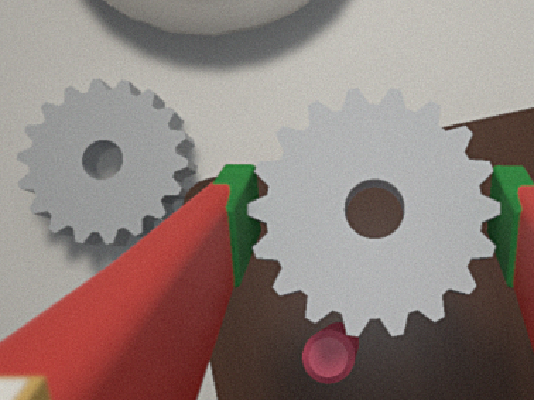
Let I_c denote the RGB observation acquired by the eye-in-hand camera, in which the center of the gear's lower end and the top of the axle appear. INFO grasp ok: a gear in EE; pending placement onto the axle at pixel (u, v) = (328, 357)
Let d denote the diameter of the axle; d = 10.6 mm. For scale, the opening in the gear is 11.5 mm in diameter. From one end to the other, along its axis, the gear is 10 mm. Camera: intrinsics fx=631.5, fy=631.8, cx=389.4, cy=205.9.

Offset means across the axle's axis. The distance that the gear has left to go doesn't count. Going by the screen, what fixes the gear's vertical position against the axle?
Bring it lower
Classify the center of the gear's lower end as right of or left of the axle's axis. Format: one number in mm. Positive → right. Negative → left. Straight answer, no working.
9.2
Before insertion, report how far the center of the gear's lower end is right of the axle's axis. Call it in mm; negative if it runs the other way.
9.2
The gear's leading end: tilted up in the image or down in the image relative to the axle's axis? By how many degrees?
0.0 degrees
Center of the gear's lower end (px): (374, 215)
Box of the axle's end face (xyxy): [308, 337, 347, 377]
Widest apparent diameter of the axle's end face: 40 px
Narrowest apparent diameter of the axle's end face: 38 px
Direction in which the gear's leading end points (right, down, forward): [-0.02, 0.14, 0.99]
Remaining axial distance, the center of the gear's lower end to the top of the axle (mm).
Unclear when looking along the axis: probably 0 to 8 mm. A side view would settle it.
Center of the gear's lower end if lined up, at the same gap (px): (327, 358)
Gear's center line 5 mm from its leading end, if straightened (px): (374, 212)
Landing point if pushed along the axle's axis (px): (374, 216)
